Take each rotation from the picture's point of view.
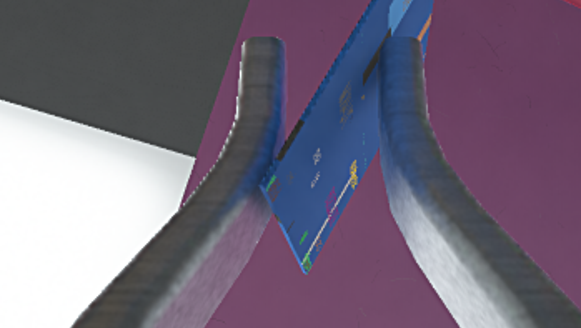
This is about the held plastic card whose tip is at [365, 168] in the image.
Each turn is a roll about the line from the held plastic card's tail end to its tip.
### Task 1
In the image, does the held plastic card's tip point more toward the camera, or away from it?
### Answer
away
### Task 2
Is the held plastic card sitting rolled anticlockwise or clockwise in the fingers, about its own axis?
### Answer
clockwise
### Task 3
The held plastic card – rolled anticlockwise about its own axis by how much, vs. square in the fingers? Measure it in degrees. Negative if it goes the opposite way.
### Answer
-30
